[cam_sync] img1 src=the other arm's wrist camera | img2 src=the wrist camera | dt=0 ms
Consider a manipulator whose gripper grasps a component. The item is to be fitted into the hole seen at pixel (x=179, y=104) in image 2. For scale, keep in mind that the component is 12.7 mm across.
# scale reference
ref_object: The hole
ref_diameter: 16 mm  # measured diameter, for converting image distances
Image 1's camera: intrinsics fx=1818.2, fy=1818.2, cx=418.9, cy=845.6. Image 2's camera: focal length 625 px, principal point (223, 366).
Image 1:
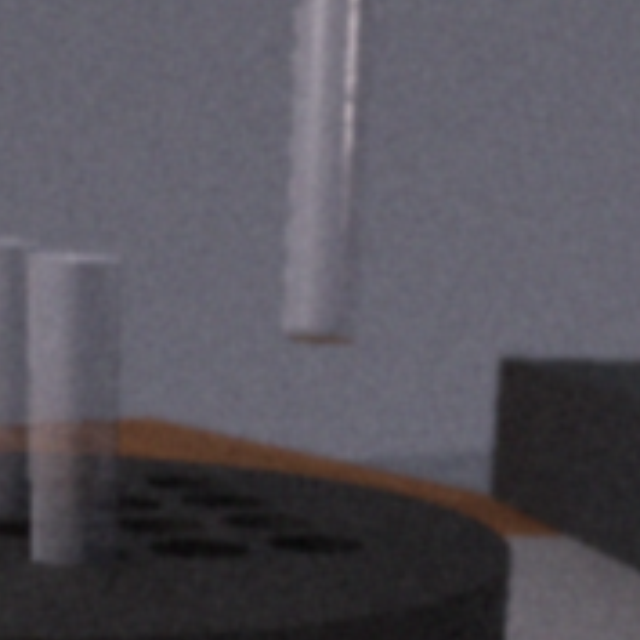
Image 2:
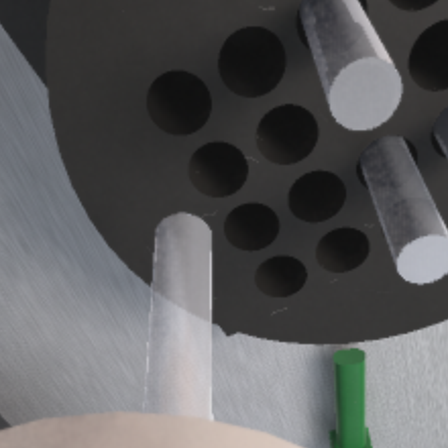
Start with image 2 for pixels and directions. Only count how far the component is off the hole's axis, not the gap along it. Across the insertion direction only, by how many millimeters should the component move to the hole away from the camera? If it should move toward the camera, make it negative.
-16.6 mm

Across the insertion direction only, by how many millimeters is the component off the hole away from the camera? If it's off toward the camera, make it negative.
+16.6 mm

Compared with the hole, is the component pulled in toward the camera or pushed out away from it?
Pushed out

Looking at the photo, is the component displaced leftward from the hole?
No

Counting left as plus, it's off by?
-3.2 mm

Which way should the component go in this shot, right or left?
It should go left.

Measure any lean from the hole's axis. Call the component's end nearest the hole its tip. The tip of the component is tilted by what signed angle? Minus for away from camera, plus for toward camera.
+9.5°

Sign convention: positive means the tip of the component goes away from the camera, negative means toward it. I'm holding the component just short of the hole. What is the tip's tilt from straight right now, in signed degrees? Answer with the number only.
-9.5

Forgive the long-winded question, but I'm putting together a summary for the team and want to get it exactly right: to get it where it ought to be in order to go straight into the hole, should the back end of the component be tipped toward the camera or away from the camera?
Toward
